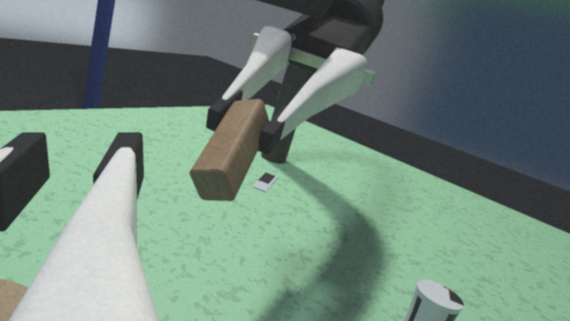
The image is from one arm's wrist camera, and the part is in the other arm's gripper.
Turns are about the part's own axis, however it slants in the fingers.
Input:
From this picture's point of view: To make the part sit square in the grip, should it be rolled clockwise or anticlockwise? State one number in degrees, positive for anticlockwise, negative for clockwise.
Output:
-25

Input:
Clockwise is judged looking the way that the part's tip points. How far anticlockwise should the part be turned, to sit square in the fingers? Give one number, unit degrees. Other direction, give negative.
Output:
+25

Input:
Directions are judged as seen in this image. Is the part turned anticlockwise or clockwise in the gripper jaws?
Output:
Anticlockwise

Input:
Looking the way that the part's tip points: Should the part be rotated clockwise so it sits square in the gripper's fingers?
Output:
No
